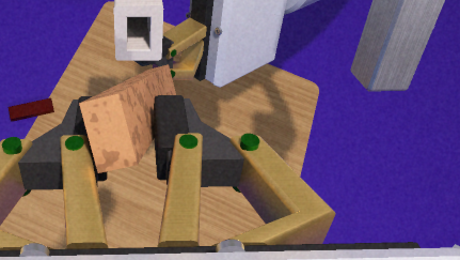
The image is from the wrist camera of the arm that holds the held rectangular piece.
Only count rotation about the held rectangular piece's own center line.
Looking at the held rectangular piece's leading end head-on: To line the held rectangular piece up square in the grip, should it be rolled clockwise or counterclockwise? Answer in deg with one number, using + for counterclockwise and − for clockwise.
14

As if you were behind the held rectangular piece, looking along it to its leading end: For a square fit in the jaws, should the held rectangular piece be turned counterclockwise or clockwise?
clockwise

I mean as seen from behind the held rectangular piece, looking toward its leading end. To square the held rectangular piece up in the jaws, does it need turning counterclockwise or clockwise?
clockwise

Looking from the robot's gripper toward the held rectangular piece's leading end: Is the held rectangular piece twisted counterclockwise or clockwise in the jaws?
counterclockwise
